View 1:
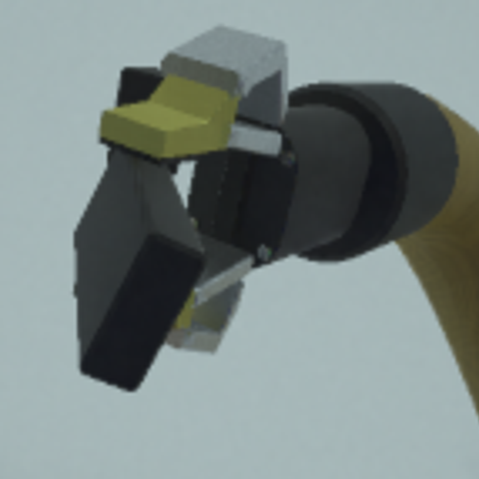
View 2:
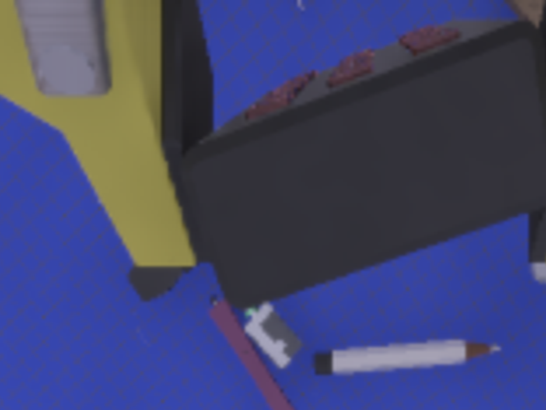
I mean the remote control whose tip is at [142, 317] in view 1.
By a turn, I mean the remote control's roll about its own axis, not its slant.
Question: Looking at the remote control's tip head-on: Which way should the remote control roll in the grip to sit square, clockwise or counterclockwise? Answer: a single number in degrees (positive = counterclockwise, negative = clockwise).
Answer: 16
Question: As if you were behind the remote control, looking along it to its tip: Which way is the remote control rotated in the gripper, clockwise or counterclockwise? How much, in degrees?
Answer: counterclockwise, 16 deg
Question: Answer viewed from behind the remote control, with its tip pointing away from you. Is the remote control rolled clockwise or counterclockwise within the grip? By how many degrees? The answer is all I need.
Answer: counterclockwise, 16 deg
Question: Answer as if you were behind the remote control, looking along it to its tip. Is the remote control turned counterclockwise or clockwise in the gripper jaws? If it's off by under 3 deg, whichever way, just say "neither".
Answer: counterclockwise
